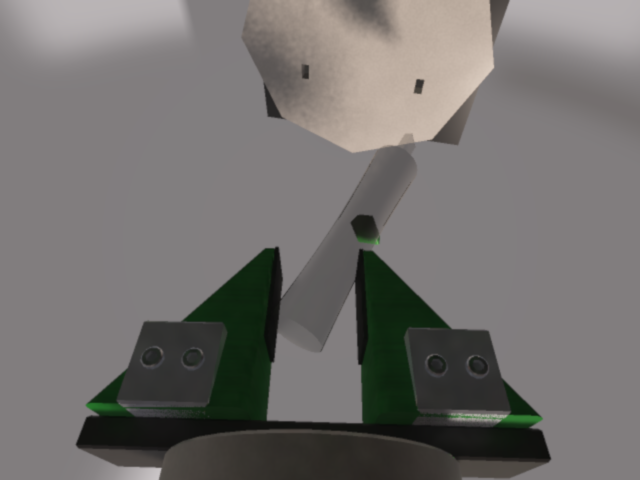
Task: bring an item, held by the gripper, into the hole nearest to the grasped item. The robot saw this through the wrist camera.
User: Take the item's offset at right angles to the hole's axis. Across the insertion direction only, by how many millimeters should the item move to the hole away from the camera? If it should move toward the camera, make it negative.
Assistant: -1.2 mm
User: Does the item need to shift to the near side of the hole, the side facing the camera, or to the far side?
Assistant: near
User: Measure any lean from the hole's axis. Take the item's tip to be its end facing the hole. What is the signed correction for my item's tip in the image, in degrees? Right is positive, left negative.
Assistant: -14°
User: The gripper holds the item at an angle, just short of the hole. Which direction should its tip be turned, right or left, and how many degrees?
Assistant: Left, 14 degrees
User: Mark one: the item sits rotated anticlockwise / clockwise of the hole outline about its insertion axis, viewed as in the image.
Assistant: anticlockwise
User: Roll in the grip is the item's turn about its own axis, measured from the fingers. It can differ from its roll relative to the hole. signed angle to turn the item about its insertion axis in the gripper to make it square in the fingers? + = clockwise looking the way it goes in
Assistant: +24°
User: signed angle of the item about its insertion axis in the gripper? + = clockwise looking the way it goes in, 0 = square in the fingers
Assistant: -24°
